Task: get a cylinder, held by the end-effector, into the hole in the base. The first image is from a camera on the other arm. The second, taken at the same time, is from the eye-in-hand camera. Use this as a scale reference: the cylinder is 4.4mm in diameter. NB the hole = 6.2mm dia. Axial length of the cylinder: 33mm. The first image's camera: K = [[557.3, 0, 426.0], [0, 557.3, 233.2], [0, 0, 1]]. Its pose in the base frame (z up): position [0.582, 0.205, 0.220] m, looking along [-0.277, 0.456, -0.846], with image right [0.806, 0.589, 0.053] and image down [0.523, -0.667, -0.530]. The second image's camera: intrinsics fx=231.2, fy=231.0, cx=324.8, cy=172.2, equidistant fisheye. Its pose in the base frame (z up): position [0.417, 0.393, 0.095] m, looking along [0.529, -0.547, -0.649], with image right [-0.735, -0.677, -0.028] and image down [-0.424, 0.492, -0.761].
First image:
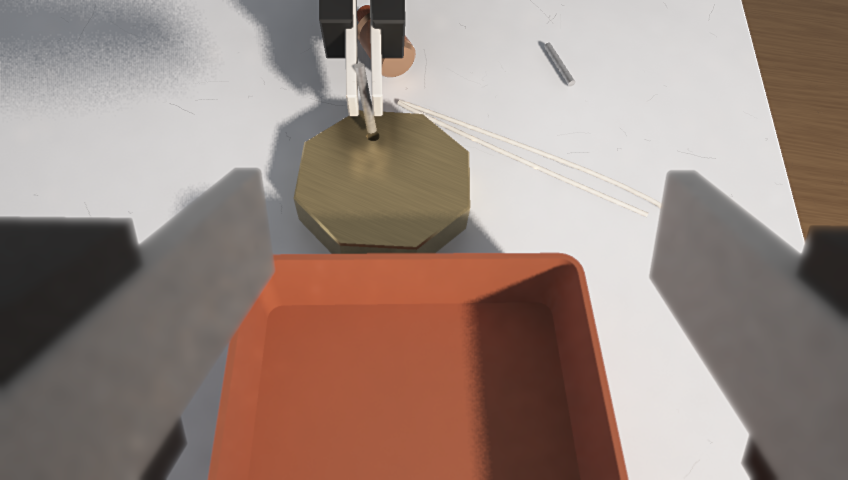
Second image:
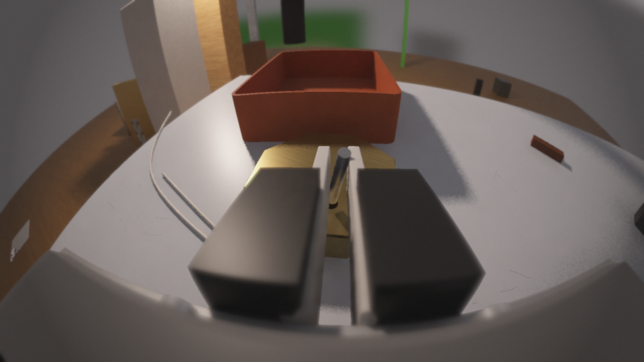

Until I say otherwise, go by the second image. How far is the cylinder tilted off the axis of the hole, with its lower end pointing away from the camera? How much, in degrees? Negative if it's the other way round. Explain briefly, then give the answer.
Lower end at x=332, y=199
30 mm back along its center line: x=343, y=158
If it were straight, that would be at x=331, y=141
The difference has a component of 13.7 px nearer to the camera
At about 1.67 px/mm, that's 13.7 / 1.67 = 8.2 mm
Its upper end leans asin(8.2 / 30) = 16° that way, so its lower end points further from the camera
Answer: 16
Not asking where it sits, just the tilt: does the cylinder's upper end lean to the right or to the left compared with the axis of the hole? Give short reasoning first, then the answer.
Lower end at x=332, y=199
30 mm back along its center line: x=343, y=158
If it were straight, that would be at x=331, y=141
The difference has a component of 10.9 px to the right
At about 2.94 px/mm, that's 10.9 / 2.94 = 3.7 mm
Its upper end leans asin(3.7 / 30) = 7° that way, so its lower end points to the left
Answer: right
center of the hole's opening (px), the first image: x=373, y=136
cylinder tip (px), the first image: x=371, y=130
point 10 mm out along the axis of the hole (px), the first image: x=372, y=121
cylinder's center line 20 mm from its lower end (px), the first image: x=364, y=92
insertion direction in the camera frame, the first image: [-0.05, 0.53, 0.85]
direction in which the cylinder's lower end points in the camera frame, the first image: [0.10, 0.73, 0.68]
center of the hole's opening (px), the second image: x=331, y=203
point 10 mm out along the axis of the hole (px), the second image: x=330, y=187
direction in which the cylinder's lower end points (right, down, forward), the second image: [-0.09, 0.55, 0.83]
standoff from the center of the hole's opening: 3.3 mm
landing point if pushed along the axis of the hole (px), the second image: x=332, y=204
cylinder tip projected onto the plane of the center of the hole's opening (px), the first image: x=372, y=135
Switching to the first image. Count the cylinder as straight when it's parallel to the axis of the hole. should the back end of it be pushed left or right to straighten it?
right
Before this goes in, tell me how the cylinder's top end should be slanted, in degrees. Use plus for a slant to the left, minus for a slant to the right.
-7°
